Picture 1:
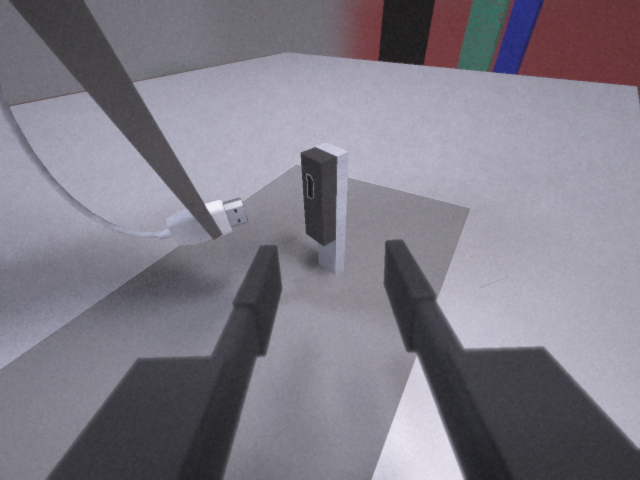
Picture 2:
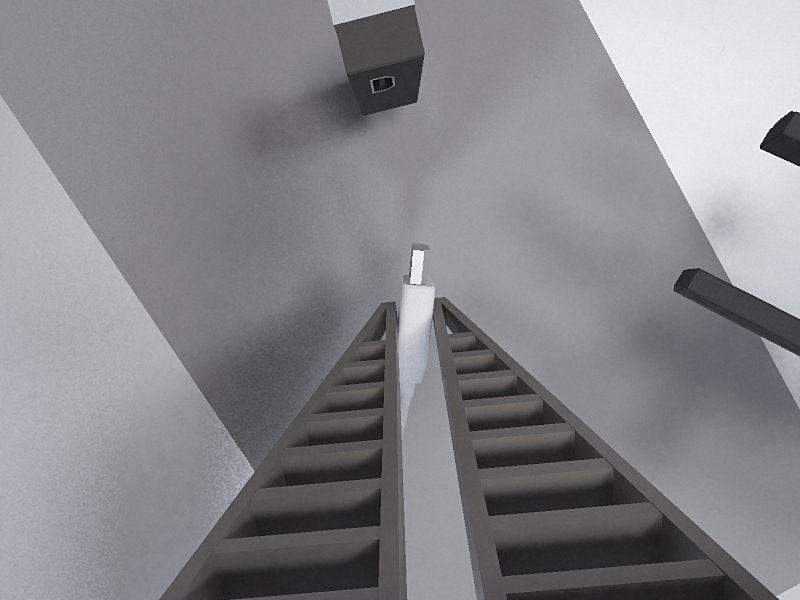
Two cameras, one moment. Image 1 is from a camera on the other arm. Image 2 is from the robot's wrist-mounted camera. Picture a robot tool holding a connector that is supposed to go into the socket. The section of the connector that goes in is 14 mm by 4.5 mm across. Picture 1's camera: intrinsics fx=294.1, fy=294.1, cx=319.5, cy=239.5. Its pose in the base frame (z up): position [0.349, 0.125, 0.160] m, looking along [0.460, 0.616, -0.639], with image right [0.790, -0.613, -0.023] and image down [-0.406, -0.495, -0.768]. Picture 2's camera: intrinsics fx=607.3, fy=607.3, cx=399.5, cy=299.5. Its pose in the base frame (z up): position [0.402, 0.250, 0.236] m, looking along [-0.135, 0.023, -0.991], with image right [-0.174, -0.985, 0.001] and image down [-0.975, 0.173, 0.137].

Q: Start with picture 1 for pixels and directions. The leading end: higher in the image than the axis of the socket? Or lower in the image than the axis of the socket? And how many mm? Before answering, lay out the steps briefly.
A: Leading end at (245, 210), socket at (310, 187)
Gap along the axis ≈ 42.4 mm
Pushed straight in, it lands at (310, 182)
Its miss has a component of 4.8 px toward the top of the picture
Scale that way ≈ 1.77 px/mm
Offset = 4.8 / 1.77 = 2.7 mm
Final answer: Higher, 2.7 mm

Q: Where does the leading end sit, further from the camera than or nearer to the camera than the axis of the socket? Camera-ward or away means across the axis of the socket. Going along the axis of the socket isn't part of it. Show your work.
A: Picture 1: leading end at (245, 210), socket at (310, 187)
Picture 2: leading end at (421, 246), socket at (383, 84)
Let g be the gap along the axis, d the offset away from picture 1's camera, and s the offset downward in picture 1
s ≈ -2.7 mm
In picture 1 it looks 34.7 mm out along the axis: 0.84 g + 0.54 d + 0.01 s = 34.7
In picture 2 it looks 0.0 mm across the axis (right is positive): -0.83 d + 0.56 s = 0.0
Solving: g = 42.5 mm, d = -1.8 mm
Final answer: Nearer

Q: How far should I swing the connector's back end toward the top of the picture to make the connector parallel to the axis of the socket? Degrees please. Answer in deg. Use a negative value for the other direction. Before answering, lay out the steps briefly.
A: Leading end at (245, 210)
30 mm back along its center line: (183, 229)
If it were straight, that would be at (186, 236)
The difference has a component of 8.8 px toward the top of the picture
At about 2.21 px/mm, that's 8.8 / 2.21 = 4.0 mm
Its back end leans asin(4.0 / 30) = 8° that way, so its leading end points toward the bottom of the picture
Final answer: -8

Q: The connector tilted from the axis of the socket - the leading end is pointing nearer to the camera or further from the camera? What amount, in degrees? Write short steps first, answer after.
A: If it were straight, the connector would be seen about 70° from end-on
It's seen about 88° from end-on
Its back end leans 88 - 70 = 18° further from the camera, so its leading end points nearer to the camera
Final answer: Nearer, 18 deg
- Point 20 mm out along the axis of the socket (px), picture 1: (282, 200)
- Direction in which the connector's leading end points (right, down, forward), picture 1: [0.92, -0.31, 0.24]
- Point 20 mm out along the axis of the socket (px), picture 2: (401, 161)
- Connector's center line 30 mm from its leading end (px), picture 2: (410, 357)
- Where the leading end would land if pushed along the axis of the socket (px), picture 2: (382, 81)
